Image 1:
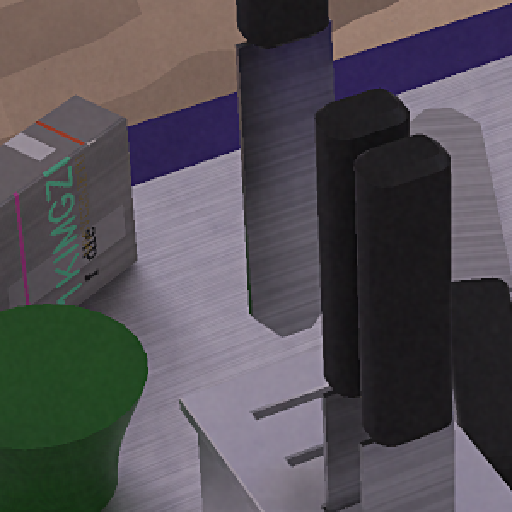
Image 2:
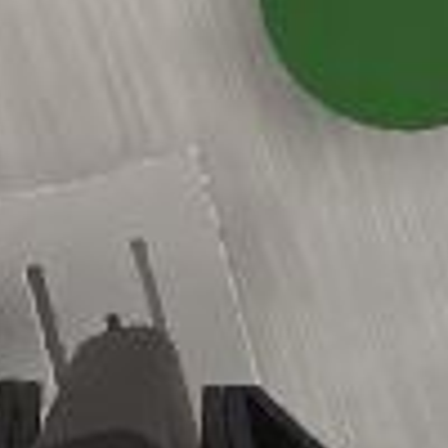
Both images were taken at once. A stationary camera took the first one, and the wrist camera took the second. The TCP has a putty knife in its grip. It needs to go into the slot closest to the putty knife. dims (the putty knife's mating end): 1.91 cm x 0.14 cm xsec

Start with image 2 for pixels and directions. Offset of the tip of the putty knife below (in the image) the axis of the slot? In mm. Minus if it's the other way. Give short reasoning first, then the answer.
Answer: Tip at (149, 319), slot at (153, 306)
Gap along the axis ≈ 17.7 mm
Pushed straight in, it lands at (152, 305)
Its miss has a component of 1.4 px up in the image
Scale that way ≈ 6.82 px/mm
Offset = 1.4 / 6.82 = 0.2 mm
So: -0.2

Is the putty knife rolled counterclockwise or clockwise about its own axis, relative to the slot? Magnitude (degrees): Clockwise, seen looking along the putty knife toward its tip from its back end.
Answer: 0°

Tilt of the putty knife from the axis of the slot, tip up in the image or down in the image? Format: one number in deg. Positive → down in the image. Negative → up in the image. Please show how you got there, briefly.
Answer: Tip at (149, 319)
50 mm back along its center line: (140, 373)
If it were straight, that would be at (139, 373)
The difference has a component of 0.3 px up in the image
At about 8.89 px/mm, that's 0.3 / 8.89 = 0.0 mm
Its back end leans asin(0.0 / 50) = 0° that way
So: 0
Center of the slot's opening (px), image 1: (300, 399)
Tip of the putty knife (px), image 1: (296, 331)
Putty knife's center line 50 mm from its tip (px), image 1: (287, 127)
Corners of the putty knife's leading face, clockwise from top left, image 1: (280, 335), (310, 325), (311, 327), (282, 337)
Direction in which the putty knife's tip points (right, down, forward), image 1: [-0.04, 0.82, 0.57]
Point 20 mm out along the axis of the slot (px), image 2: (149, 323)
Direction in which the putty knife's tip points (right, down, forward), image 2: [0.02, 0.02, 1.00]
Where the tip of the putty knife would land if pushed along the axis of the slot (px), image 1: (299, 399)
